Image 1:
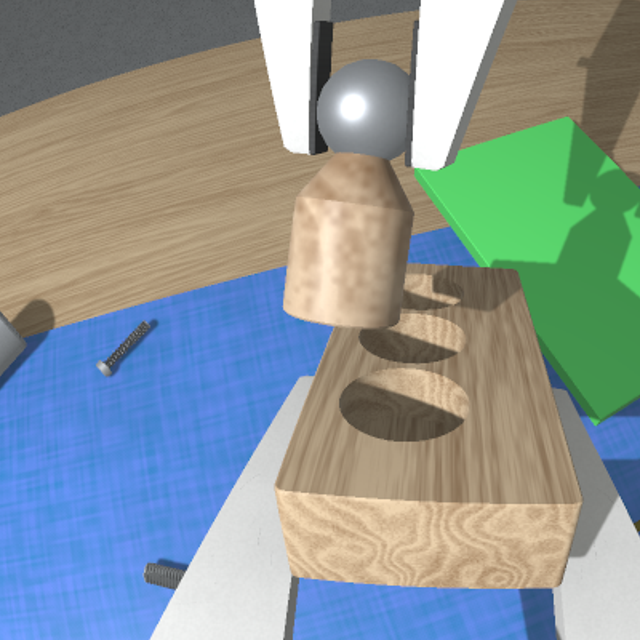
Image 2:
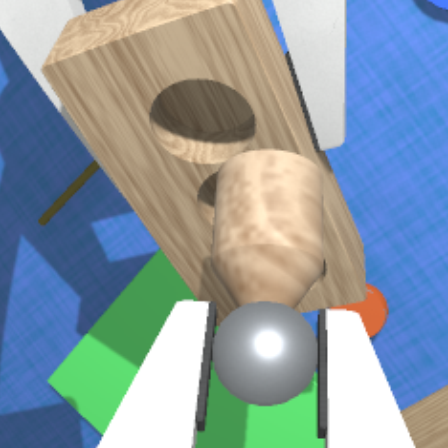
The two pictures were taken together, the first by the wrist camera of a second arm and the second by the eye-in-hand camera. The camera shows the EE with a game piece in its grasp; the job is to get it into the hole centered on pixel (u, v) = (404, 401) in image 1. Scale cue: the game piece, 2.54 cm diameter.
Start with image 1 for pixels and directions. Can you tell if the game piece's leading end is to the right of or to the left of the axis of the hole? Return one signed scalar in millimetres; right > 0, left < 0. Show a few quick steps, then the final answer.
Leading end at x=340, y=315, hole at x=404, y=401
Gap along the axis ≈ 13.5 mm
Pushed straight in, it lands at x=342, y=369
Its miss has a component of 61.5 px left
Scale that way ≈ 4.61 px/mm
Offset = 61.5 / 4.61 = 13.3 mm
Answer: -13.3
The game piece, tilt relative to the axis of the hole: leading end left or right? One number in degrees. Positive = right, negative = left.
-7
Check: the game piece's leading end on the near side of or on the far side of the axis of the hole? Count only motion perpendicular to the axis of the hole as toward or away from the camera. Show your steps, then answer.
Image 1: leading end at x=340, y=315, hole at x=404, y=401
Image 2: leading end at x=270, y=176, hole at x=202, y=123
Let g be the gap along the axis, d the offset away from image 1's camera, and s the offset to the right in image 1
s ≈ -13.3 mm
In image 1 it looks 17.9 mm out along the axis: 0.83 g + 0.56 d + 0.04 s = 17.9
In image 2 it looks 18.5 mm across the axis (right is positive): 0.65 d - 0.76 s = 18.5
Solving: g = 13.5 mm, d = 12.9 mm
Answer: Far side
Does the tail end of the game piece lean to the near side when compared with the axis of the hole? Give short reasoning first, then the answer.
If it were straight, the game piece would be seen about 64° from end-on
It's seen about 80° from end-on
Its tail end leans 80 - 64 = 16° to the far side, so its leading end points to the near side
Answer: No
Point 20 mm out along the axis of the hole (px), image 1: x=406, y=314
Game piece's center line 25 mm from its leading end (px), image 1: x=356, y=199
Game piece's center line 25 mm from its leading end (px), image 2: x=267, y=272
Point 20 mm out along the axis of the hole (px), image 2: x=191, y=176
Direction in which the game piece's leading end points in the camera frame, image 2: [-0.01, -0.87, 0.49]
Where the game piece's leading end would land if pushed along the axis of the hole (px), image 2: x=272, y=141
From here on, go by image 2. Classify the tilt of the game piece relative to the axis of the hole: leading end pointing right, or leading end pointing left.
Left
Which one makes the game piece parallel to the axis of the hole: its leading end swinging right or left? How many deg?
Right, 3 deg
